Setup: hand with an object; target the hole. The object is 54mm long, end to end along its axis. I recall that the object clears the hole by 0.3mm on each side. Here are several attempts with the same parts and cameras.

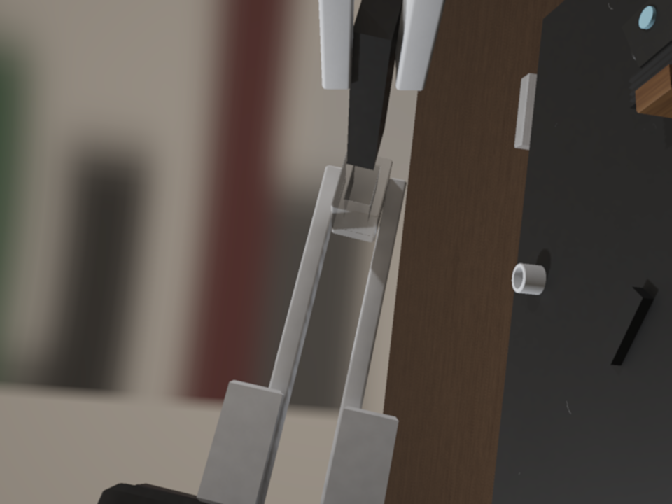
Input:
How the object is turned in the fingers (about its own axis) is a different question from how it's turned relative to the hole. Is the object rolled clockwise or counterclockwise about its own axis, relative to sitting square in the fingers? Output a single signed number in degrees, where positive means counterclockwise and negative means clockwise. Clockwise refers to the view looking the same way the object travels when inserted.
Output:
-14
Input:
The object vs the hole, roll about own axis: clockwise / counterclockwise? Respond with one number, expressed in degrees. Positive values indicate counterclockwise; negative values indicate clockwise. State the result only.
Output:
0
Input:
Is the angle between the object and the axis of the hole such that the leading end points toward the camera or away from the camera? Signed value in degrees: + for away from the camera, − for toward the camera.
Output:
0
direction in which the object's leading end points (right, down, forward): [0.00, 0.32, 0.95]
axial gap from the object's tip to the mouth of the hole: 23.4 mm

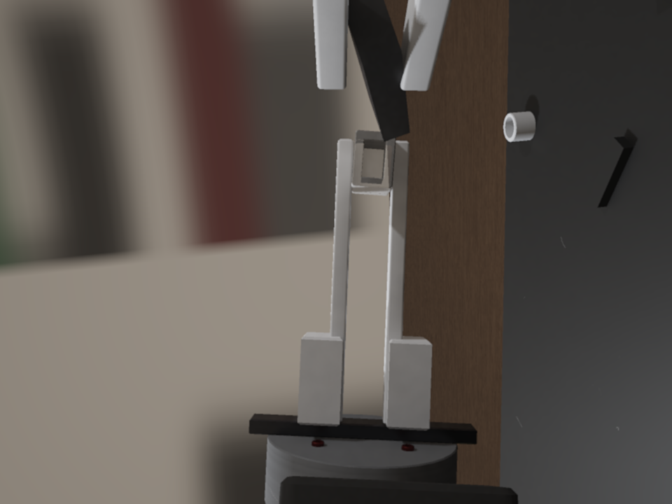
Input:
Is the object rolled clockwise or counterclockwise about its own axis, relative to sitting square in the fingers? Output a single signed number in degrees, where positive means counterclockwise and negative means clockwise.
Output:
19
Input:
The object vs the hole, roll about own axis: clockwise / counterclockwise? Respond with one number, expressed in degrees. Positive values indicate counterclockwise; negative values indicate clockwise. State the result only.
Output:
23
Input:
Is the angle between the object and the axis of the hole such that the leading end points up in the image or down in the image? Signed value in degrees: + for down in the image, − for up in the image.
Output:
3
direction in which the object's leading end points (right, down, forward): [0.16, 0.07, 0.99]
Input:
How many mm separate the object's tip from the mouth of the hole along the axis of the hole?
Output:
Can't tell exactly when looking along the axis: roughly 36 to 59 mm. A side view would help.

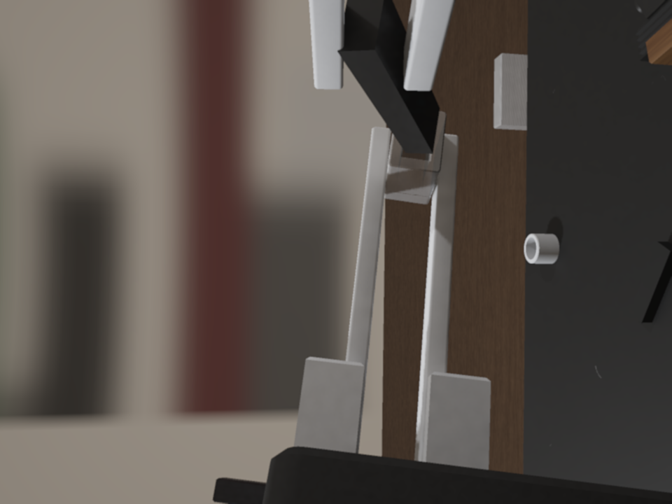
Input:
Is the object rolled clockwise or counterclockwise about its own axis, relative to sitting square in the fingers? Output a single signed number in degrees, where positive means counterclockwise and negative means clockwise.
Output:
-10
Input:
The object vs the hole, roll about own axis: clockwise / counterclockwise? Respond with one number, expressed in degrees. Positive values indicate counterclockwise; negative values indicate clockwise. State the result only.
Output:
-3
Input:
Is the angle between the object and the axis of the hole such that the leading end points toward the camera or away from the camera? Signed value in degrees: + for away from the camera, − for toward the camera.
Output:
12
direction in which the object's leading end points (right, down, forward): [0.36, 0.20, 0.91]
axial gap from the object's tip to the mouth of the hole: 12.7 mm

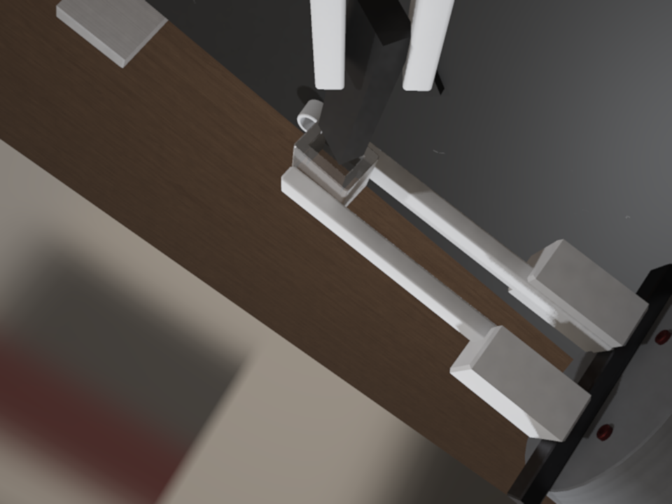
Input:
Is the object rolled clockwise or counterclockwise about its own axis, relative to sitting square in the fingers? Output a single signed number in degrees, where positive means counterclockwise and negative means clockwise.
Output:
27
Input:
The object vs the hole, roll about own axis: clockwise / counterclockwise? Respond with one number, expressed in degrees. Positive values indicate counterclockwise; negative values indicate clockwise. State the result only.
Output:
-23
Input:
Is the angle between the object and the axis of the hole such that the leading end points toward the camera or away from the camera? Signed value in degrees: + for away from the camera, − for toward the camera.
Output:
-3
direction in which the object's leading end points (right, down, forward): [-0.15, 0.27, 0.95]
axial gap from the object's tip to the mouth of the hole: 7.6 mm

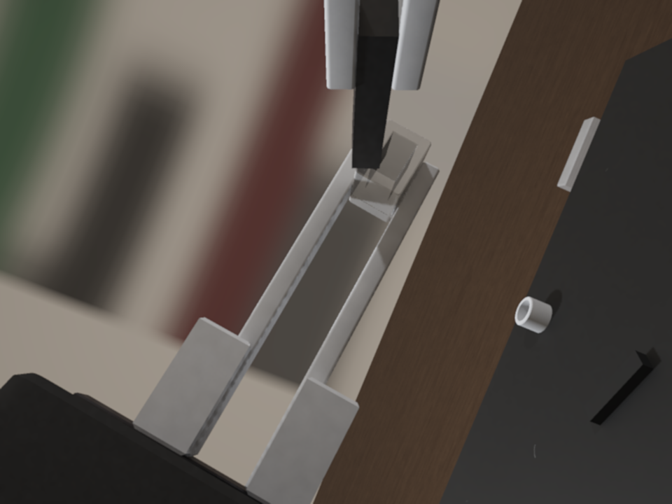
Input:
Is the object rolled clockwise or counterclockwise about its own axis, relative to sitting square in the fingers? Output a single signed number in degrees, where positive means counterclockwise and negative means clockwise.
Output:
0
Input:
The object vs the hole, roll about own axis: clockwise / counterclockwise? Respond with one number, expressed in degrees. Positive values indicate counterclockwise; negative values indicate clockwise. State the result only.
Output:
30
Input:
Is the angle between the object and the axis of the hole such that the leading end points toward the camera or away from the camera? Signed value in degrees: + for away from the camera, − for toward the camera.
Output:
-1
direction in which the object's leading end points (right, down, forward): [0.00, 0.32, 0.95]
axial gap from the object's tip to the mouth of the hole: 10.2 mm

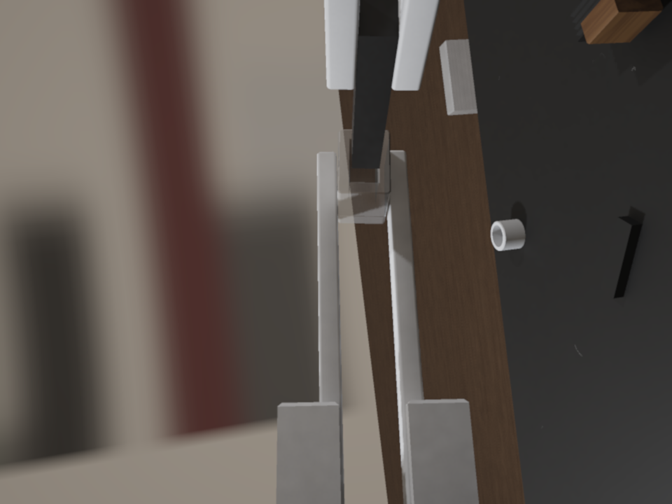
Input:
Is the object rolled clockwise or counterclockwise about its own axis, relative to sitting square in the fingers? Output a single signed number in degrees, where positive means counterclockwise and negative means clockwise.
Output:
0
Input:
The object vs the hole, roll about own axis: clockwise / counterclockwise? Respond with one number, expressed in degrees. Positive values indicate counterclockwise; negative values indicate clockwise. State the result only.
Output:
0
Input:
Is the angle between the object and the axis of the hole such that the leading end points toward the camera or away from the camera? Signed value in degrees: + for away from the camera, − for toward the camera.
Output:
0
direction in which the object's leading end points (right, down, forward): [0.00, 0.32, 0.95]
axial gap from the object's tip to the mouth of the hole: 7.9 mm
